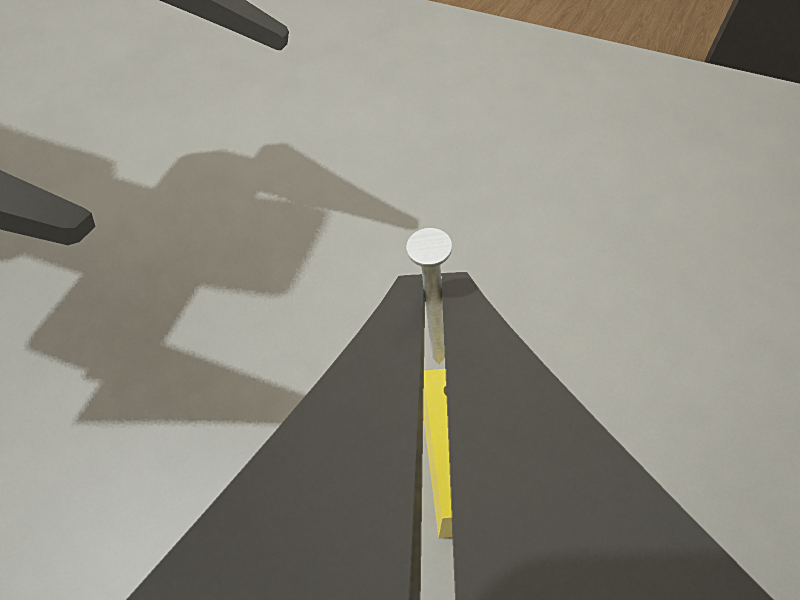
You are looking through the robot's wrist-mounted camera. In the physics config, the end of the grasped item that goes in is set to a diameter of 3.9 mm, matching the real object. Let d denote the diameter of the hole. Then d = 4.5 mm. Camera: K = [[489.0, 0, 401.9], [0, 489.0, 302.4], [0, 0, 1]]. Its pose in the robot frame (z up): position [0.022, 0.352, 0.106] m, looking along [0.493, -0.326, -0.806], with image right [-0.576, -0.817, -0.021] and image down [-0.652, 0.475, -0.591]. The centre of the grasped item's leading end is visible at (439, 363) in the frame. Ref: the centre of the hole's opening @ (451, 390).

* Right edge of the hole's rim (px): (458, 391)
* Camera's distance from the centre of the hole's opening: 14.4 cm
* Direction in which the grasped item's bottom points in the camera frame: [0.10, 0.51, 0.85]
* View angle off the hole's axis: 26.4°

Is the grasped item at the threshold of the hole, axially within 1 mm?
No
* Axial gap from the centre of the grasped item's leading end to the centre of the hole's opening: 0.0072 m
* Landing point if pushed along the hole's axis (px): (438, 375)
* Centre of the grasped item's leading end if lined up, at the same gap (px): (452, 379)

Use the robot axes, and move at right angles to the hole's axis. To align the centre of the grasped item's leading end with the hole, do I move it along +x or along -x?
-x

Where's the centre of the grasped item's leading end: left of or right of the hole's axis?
Left

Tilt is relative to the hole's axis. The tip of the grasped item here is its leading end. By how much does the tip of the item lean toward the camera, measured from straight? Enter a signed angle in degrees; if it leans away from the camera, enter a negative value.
-5.7°

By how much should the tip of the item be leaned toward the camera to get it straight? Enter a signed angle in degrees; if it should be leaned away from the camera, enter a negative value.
5.7°

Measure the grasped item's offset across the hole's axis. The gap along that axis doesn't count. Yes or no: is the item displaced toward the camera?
No

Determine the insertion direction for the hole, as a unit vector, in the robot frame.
[0.00, 0.00, -1.00]

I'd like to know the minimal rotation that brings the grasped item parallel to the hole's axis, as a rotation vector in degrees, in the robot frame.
[7, 2, 0]

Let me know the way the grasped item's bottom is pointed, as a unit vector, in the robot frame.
[0.03, -0.12, -0.99]
